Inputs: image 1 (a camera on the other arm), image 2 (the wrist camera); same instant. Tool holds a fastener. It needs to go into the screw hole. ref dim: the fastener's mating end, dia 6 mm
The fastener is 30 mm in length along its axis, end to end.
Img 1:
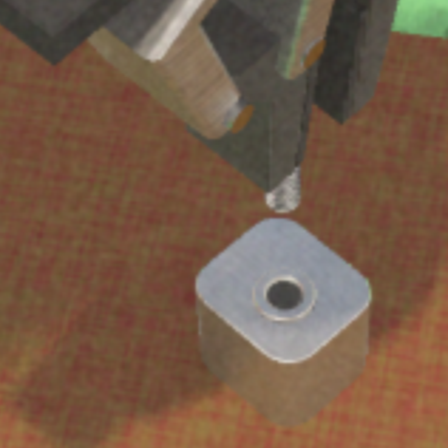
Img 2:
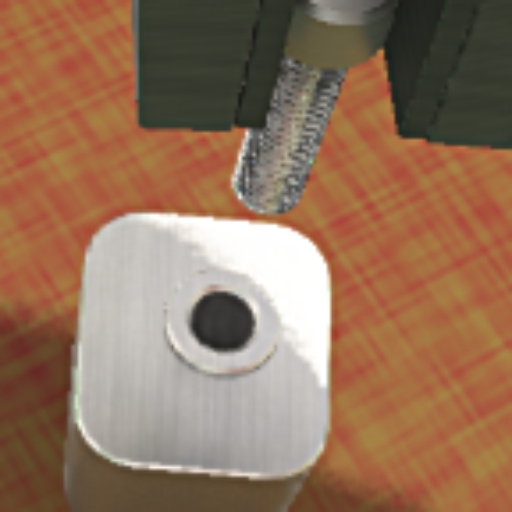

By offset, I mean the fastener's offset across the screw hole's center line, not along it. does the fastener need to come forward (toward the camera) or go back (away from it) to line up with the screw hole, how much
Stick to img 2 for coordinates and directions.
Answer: back, 0.6 mm

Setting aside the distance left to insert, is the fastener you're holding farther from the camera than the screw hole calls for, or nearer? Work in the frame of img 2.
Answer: Nearer
